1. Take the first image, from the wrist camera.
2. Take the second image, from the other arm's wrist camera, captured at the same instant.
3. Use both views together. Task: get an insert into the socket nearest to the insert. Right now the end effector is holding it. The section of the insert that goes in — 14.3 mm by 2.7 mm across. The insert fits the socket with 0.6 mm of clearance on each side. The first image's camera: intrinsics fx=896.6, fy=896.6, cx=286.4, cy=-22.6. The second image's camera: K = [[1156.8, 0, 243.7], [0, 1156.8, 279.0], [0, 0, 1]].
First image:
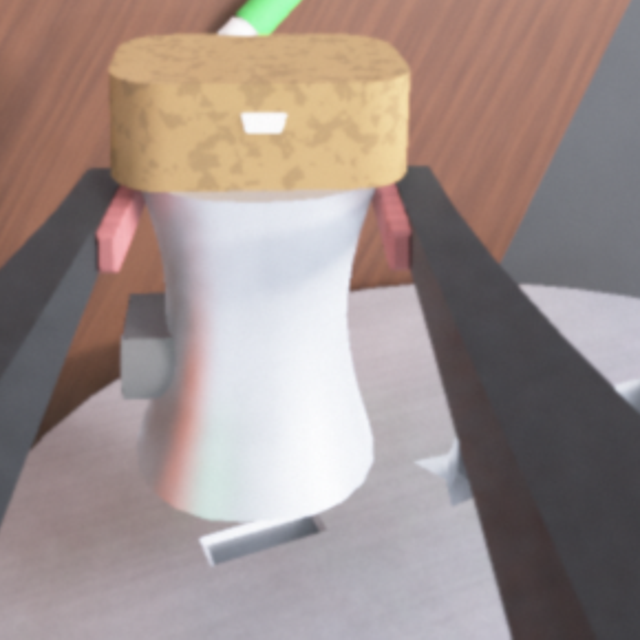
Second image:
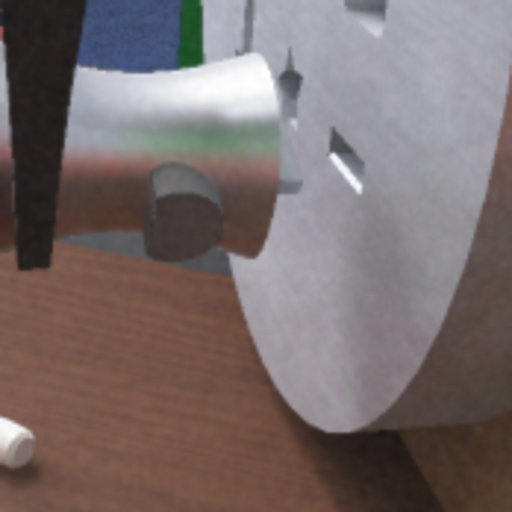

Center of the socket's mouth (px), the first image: [264, 534]
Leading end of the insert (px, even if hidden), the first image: [254, 479]
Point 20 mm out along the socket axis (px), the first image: [262, 400]
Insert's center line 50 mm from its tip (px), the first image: [258, 126]
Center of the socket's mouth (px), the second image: [345, 159]
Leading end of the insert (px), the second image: [292, 158]
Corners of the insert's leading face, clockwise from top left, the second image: [285, 125], [303, 179], [300, 192], [282, 137]
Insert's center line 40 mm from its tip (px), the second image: [35, 150]
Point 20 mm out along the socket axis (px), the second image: [224, 161]
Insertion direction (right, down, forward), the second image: [0.97, -0.04, 0.24]
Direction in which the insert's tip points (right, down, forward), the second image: [0.97, 0.00, 0.25]
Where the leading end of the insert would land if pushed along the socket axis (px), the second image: [349, 157]
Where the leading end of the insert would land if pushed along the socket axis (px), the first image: [255, 542]

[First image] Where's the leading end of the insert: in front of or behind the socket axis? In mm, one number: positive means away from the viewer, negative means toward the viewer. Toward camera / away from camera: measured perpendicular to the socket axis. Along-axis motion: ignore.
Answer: -1.5

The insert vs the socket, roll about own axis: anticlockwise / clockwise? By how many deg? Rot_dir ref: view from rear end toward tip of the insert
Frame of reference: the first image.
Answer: Clockwise, 18 degrees

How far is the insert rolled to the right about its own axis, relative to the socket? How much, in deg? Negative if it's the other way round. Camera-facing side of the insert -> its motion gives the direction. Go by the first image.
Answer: -18

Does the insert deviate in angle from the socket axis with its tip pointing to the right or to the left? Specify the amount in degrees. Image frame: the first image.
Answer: Left, 1 degree

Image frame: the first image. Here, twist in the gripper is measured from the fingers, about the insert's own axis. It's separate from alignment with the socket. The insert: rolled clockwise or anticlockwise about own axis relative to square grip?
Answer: Anticlockwise

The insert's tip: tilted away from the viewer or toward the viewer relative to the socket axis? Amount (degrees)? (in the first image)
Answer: Away, 2 degrees

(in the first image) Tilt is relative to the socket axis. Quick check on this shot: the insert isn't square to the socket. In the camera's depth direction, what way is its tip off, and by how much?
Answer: Away from the camera, 2°

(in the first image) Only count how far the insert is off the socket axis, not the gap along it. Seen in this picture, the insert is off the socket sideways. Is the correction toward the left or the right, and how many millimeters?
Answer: Toward the right, 1.2 mm
